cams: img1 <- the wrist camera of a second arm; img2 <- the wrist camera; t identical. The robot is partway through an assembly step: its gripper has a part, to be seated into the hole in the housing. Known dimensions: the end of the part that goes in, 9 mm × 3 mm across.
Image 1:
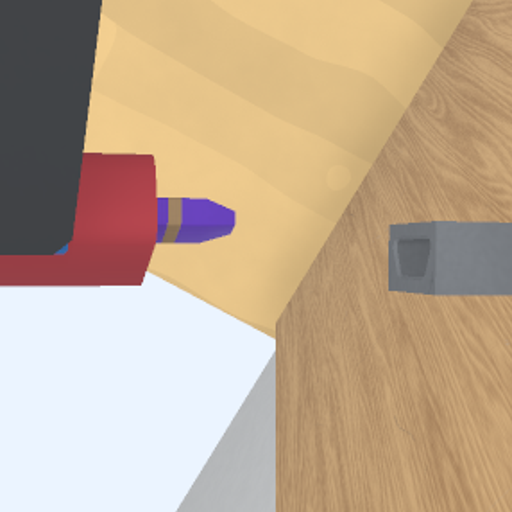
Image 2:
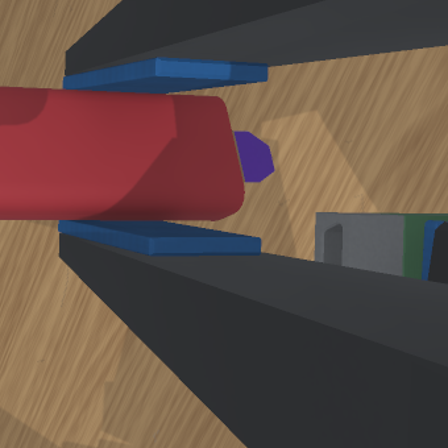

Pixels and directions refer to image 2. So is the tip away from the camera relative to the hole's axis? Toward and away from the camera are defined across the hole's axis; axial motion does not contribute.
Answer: No
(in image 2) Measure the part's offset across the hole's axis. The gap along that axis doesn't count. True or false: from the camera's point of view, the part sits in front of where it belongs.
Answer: True
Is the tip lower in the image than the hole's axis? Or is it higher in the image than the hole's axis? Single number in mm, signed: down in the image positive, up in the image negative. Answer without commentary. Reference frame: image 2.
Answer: -15.9
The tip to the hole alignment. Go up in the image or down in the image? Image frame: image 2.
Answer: Down
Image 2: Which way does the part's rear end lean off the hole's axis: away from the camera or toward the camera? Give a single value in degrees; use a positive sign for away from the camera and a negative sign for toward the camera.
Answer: 0
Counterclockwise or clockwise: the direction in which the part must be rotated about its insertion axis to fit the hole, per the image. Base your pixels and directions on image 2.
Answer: clockwise
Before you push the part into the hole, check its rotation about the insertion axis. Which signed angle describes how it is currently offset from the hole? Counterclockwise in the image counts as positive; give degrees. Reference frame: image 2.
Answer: +20°
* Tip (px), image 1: [232, 224]
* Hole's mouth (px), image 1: [410, 257]
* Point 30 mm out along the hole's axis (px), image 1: [137, 254]
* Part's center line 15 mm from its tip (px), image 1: [107, 222]
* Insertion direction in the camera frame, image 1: [0.97, 0.01, 0.24]
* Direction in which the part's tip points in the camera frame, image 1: [0.97, 0.00, 0.24]
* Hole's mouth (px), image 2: [331, 251]
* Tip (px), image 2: [268, 159]
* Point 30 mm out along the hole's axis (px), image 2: [183, 252]
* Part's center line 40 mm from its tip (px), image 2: [49, 154]
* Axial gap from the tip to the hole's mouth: 16.7 mm
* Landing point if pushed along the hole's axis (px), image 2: [351, 162]
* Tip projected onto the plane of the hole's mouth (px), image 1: [363, 226]
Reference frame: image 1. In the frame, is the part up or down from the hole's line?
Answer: It's up from the line in the frame.
